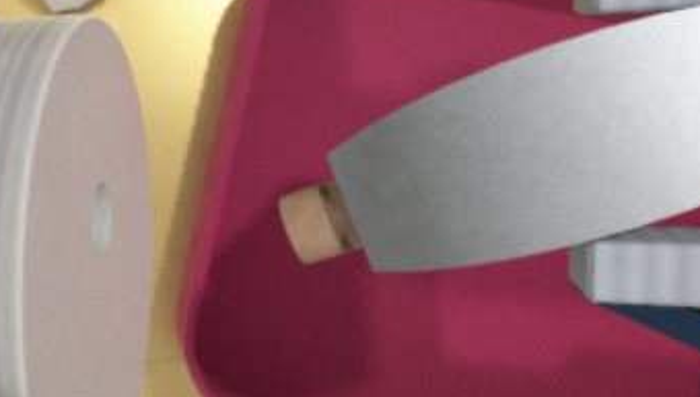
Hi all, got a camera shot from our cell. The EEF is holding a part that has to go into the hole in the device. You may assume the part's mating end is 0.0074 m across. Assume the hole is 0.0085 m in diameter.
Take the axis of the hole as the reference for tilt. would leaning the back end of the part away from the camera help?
yes
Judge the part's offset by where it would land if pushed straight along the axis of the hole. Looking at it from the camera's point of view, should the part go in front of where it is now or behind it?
front
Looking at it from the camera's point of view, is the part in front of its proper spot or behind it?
behind
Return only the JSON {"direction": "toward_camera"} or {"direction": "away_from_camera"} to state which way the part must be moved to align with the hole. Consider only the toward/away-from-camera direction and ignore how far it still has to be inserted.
{"direction": "toward_camera"}
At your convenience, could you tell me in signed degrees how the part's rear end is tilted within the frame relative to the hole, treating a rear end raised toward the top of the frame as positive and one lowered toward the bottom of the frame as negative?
+20°
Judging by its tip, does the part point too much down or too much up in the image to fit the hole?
down
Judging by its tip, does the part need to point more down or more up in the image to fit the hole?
up
